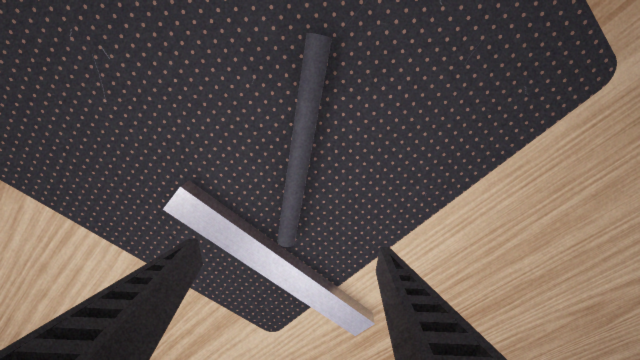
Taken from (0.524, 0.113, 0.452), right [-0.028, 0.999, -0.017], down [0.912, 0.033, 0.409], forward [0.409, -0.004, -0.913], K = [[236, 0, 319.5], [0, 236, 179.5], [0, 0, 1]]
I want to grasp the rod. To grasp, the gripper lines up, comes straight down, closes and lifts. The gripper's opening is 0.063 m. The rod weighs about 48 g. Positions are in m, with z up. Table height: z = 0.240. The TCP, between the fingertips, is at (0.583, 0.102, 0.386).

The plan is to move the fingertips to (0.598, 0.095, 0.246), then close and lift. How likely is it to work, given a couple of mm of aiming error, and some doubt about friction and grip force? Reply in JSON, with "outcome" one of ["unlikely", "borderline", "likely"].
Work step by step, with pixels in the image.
Open fingertips: (268, 159) and (336, 162)
Their height above the table: 0.006 m
Way in: clear.
The fingers overlap it by 0.013 m from their tips.
Width at the pads: 0.020 m
Once gripped, the pads press on it about 5° from head-on.
Weight: about 48 g
Center of mass: (299, 157), 0.005 m horizontally from the middle of where it's gripped
The pads can hold that.
Answer: {"outcome": "likely"}

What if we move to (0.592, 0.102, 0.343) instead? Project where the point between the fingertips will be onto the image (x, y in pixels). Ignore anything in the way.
(300, 212)

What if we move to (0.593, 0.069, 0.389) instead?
(195, 280)

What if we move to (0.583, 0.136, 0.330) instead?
(361, 189)

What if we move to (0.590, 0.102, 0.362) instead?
(296, 231)

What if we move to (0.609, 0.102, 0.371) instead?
(294, 277)

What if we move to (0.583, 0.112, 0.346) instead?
(319, 200)

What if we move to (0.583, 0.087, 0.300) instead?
(284, 167)
